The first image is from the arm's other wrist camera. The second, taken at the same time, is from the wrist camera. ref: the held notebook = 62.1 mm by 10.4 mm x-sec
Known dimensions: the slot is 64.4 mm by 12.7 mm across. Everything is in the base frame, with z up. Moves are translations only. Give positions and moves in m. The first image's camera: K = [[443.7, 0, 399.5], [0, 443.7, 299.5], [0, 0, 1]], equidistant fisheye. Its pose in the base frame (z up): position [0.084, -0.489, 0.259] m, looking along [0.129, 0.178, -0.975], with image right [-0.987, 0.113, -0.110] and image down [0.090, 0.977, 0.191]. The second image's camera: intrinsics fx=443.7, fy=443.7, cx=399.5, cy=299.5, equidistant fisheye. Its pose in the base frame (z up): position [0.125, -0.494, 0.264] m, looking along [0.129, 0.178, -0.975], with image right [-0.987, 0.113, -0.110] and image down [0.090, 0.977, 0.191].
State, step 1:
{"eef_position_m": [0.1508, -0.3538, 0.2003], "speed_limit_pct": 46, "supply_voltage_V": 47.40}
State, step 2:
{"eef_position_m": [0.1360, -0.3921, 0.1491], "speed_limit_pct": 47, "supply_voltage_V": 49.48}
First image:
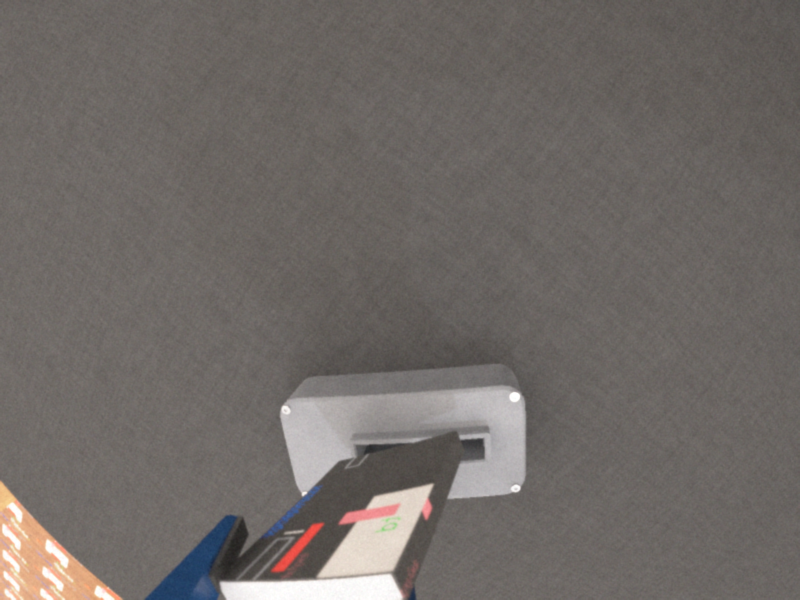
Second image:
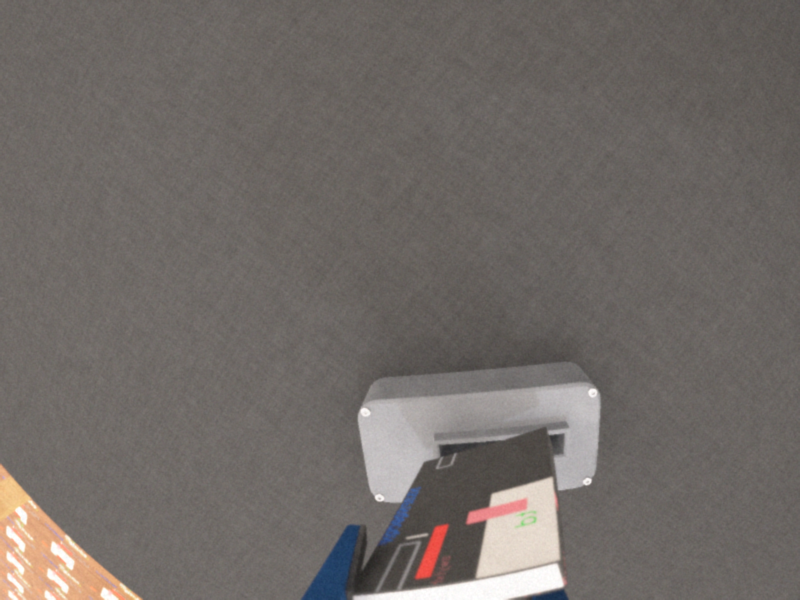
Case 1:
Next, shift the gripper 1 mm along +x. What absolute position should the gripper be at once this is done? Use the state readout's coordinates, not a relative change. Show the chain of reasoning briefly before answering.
Now at [0.1360, -0.3921, 0.1491]
Move by [0.0010, 0.0000, 0.0000]
x: 0.1360 + 0.0010 = 0.1370
y: -0.3921 + 0.0000 = -0.3921
z: 0.1491 + 0.0000 = 0.1491
Answer: [0.1370, -0.3921, 0.1491]
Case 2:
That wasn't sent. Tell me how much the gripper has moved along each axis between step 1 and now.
[-0.0148, -0.0383, -0.0512]
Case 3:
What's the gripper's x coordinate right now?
0.1360
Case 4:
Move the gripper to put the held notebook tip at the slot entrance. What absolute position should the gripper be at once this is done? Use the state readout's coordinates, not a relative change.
[0.1273, -0.3864, 0.1377]
